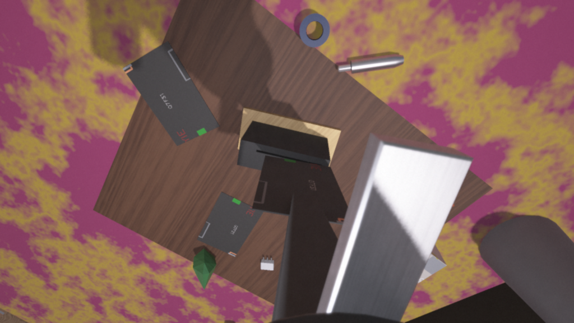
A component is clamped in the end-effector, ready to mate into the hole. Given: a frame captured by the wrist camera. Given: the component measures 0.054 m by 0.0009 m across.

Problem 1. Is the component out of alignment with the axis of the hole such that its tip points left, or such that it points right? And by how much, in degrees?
4° left

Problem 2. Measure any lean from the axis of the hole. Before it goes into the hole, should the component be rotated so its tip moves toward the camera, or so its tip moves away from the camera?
It should be rotated so its tip moves toward the camera.

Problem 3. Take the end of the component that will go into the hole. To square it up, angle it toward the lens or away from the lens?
Toward the lens

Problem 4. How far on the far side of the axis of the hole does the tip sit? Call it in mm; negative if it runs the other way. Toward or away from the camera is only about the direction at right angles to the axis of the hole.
+0.9

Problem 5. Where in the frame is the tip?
(298, 161)

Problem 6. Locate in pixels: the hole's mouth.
(289, 158)

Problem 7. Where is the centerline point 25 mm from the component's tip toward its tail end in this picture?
(299, 173)

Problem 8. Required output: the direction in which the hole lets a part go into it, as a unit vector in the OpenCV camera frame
[0.08, -0.46, 0.88]

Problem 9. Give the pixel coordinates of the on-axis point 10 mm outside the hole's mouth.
(288, 164)

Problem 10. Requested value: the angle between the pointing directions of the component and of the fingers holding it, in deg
0

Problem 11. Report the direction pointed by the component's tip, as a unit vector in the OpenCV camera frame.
[0.00, -0.34, 0.94]

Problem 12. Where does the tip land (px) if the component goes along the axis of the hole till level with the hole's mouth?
(298, 160)

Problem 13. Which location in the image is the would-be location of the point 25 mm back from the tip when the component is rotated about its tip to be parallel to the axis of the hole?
(296, 177)
